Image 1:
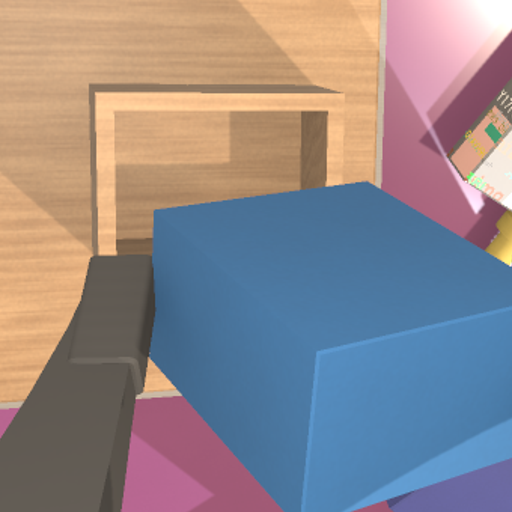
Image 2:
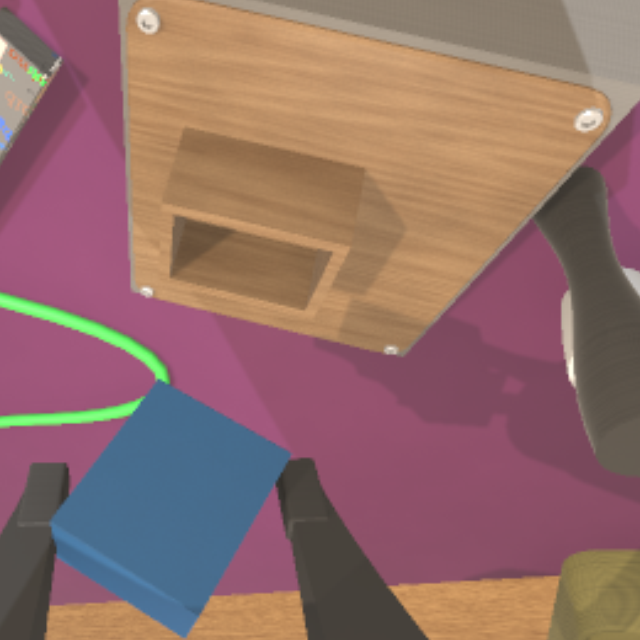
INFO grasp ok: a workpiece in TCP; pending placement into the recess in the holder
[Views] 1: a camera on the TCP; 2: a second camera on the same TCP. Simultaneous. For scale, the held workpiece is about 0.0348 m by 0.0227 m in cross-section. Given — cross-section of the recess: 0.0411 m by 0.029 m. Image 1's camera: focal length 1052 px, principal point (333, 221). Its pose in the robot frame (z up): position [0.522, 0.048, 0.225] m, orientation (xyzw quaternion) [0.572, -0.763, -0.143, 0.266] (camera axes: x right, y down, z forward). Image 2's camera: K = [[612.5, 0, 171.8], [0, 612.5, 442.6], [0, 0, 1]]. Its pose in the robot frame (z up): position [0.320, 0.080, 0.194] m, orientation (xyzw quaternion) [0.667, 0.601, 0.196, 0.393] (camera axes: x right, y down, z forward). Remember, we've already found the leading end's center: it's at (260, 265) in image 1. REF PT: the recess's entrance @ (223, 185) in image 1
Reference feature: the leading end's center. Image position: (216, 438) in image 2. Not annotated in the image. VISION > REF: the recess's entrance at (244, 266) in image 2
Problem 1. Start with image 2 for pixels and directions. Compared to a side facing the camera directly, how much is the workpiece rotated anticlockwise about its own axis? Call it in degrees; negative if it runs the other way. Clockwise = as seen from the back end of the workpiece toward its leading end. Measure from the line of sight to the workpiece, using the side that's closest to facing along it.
7.2
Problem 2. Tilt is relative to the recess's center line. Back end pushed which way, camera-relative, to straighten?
Away from the camera.
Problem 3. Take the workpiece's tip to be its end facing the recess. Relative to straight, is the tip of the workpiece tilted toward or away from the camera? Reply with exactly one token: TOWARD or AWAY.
AWAY
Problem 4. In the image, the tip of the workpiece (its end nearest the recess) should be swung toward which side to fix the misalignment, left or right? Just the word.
left
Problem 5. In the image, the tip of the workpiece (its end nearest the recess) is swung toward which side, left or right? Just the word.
right
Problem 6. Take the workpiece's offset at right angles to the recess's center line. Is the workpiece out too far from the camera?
No
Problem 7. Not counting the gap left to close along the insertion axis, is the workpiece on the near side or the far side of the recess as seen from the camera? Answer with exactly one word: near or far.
near
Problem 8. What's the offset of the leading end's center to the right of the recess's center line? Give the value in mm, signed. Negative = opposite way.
3.4
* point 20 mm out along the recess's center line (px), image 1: (243, 204)
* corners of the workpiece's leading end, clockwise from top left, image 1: (152, 209), (366, 180), (351, 313), (148, 356)
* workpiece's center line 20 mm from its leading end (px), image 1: (333, 325)
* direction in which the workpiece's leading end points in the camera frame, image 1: [-0.54, -0.36, 0.76]
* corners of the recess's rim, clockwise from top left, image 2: (173, 214), (333, 252), (305, 310), (169, 278)
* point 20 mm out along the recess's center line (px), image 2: (228, 330)
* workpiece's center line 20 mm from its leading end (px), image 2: (174, 502)
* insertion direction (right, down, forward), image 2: [0.24, -0.92, 0.30]
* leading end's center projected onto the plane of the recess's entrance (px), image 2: (258, 261)
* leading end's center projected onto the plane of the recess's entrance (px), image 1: (206, 204)
